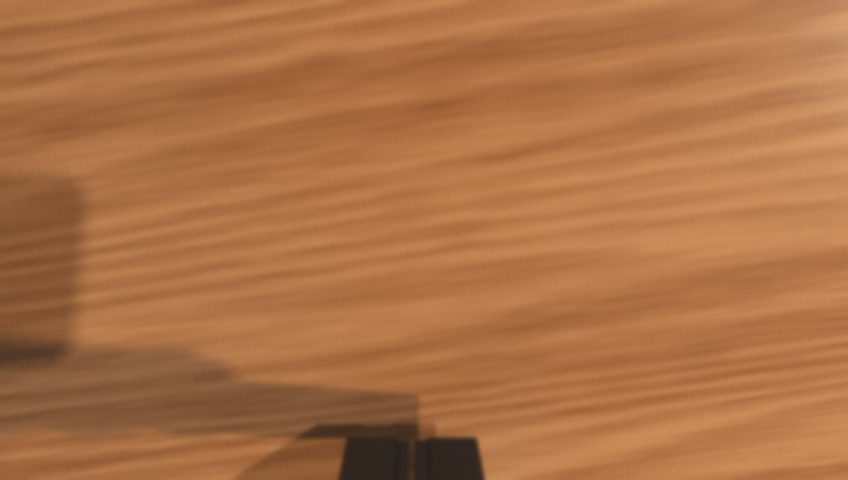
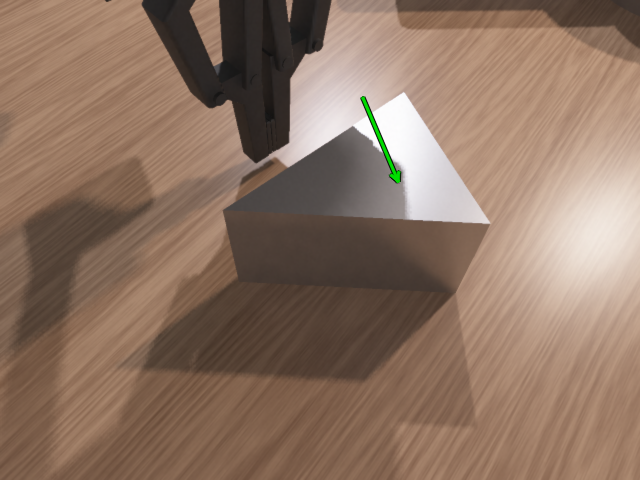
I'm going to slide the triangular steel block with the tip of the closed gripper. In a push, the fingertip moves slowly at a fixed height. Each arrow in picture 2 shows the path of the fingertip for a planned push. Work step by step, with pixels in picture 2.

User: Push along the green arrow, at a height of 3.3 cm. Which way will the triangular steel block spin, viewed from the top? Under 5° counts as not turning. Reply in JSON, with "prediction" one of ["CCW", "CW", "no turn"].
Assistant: Center of mass: [367, 211]
Path: [363, 97] to [398, 181]
Looking along the push, its line passes 1.1 cm left of the center of mass.
Pushing on the left turns it clockwise.
Answer: {"prediction": "CW"}
